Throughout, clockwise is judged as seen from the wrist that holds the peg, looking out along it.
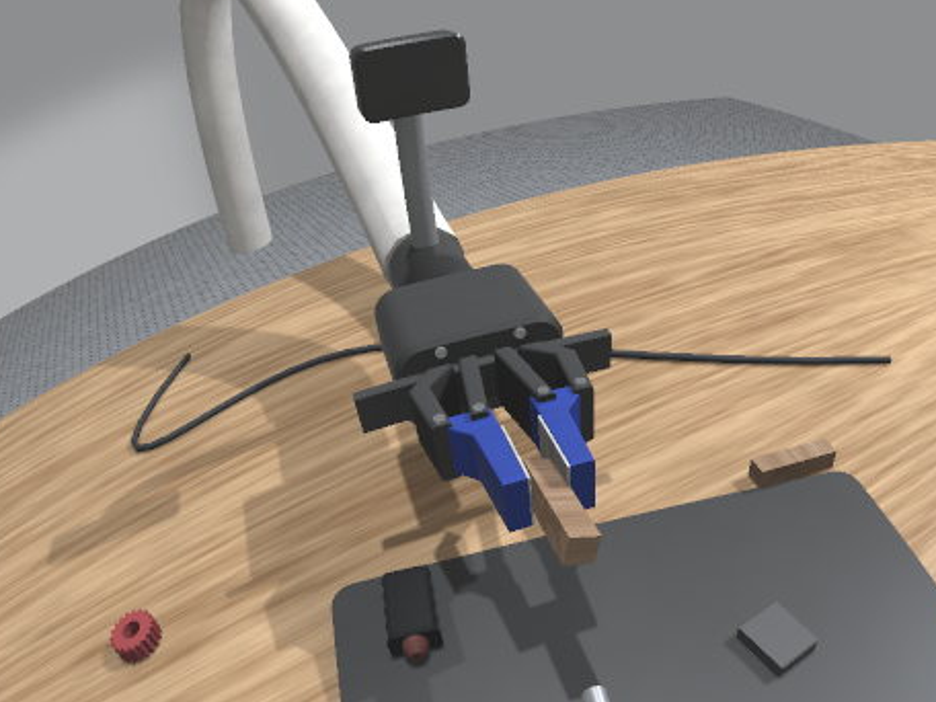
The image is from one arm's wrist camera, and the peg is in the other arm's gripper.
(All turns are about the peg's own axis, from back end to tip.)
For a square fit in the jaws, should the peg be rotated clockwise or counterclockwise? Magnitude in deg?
17° clockwise
